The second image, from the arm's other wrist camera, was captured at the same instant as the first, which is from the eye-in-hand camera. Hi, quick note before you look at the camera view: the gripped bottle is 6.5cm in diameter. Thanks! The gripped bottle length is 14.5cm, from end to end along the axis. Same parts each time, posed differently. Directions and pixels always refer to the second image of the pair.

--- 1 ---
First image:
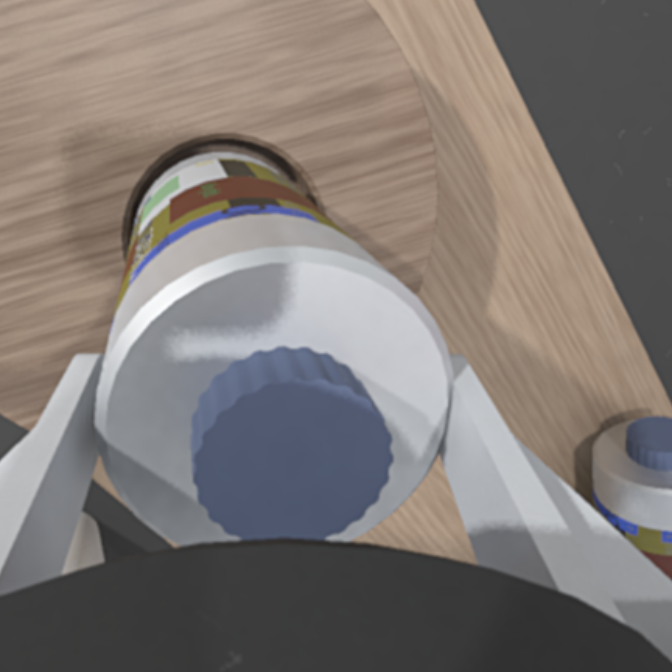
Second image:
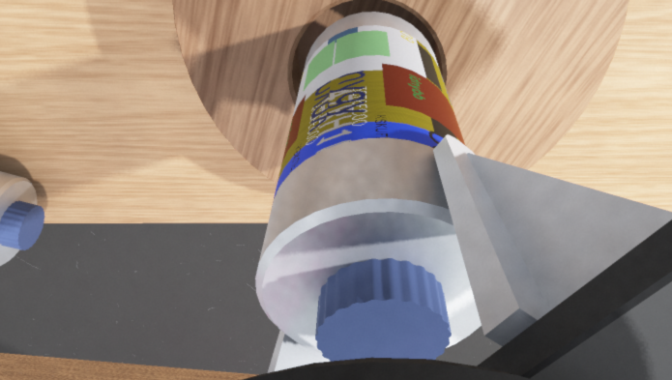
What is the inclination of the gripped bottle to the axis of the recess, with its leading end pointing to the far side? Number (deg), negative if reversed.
0.4

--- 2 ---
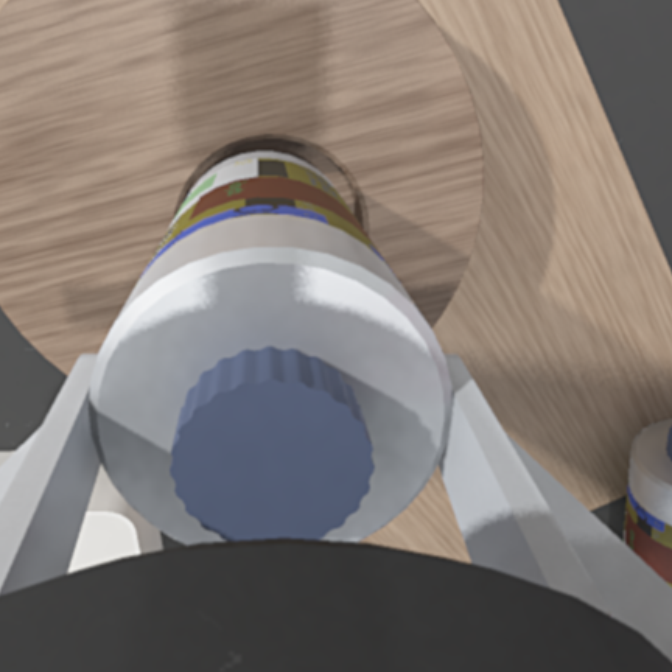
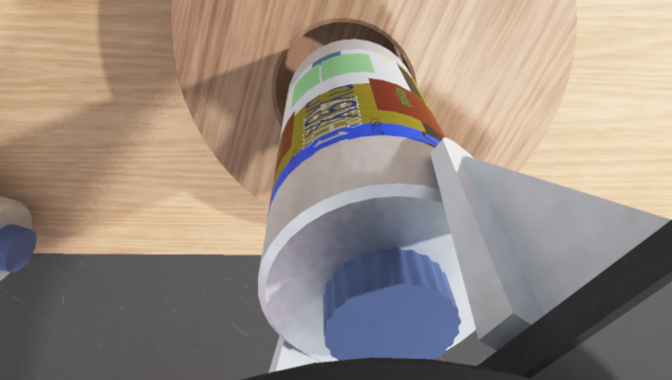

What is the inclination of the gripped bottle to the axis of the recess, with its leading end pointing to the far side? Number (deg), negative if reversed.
-3.5
